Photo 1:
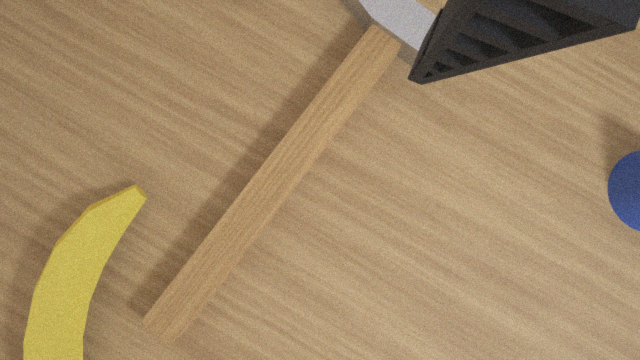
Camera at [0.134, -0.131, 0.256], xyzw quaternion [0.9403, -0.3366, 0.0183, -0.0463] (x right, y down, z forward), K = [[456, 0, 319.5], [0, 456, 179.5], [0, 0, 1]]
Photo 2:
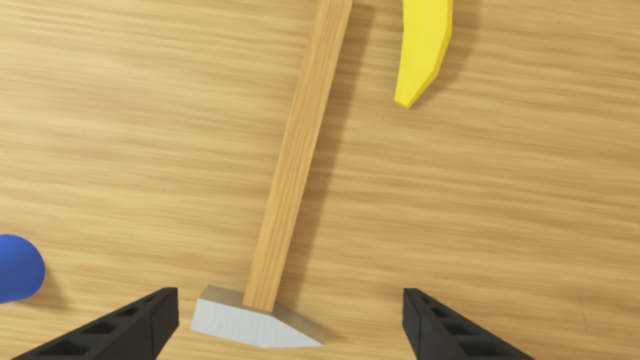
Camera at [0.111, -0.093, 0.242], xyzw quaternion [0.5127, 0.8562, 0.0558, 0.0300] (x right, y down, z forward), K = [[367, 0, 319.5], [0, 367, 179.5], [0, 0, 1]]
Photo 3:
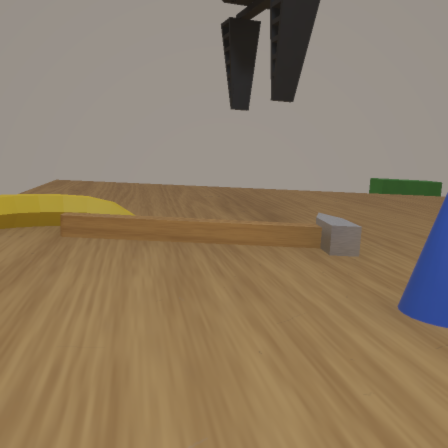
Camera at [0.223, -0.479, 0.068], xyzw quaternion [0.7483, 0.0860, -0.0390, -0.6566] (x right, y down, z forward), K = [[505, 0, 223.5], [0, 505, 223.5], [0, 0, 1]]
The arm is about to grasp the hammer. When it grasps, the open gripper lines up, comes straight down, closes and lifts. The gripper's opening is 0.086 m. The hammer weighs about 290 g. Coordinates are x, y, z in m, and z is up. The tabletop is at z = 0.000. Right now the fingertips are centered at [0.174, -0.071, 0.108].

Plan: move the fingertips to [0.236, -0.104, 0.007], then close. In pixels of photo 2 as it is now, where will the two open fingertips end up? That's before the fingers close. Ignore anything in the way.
[150, 290] and [278, 290]

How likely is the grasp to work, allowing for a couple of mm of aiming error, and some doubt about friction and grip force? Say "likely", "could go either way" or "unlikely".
could go either way

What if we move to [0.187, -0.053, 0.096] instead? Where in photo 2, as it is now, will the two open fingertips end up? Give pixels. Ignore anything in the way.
[214, 337] and [418, 338]
